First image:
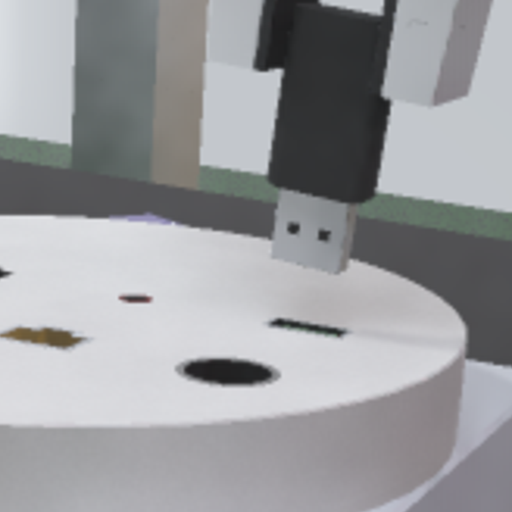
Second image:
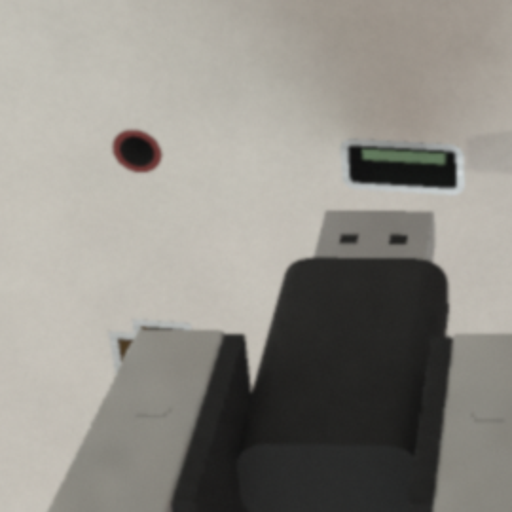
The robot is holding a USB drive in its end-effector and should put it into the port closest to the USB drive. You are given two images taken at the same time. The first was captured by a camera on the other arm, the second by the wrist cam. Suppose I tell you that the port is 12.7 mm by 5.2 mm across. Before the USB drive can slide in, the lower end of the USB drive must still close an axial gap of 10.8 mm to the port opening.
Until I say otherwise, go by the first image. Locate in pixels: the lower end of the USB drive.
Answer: (308, 264)

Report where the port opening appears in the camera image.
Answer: (308, 327)

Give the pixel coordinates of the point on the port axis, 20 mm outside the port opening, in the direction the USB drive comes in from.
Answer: (317, 206)

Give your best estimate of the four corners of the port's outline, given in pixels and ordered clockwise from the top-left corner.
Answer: (266, 325), (278, 318), (350, 330), (338, 337)

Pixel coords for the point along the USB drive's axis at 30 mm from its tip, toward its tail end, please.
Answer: (338, 77)

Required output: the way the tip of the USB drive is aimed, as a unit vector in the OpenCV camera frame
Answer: [-0.13, 0.92, 0.36]

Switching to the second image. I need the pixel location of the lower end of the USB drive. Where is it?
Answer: (380, 226)

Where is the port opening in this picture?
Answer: (402, 166)

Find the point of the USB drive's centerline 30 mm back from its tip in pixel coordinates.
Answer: (344, 408)

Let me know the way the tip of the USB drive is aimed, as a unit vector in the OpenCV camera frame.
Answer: [0.02, -0.48, 0.88]

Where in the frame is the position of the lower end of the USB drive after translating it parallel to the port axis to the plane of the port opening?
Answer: (399, 174)

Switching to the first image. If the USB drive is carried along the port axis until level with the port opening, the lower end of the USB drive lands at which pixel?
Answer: (303, 328)

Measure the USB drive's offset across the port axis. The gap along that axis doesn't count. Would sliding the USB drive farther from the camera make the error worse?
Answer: No

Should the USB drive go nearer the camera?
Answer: No

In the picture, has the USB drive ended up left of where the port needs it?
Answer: Yes

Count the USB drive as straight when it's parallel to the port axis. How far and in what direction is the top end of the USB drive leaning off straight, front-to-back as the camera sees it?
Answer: 2° toward the camera

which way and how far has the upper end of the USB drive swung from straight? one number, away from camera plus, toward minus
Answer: -2°

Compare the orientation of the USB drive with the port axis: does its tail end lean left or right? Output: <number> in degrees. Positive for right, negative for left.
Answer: 5

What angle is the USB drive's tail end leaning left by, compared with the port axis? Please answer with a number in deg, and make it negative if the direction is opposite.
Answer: -5
